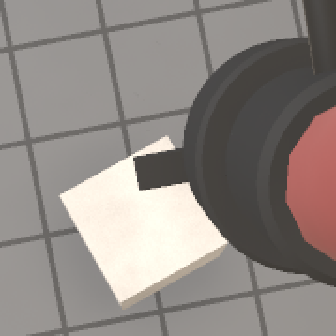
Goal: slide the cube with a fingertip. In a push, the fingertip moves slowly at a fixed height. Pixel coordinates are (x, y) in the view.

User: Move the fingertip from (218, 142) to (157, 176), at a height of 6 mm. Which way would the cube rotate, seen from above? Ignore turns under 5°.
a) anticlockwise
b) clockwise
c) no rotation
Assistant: a
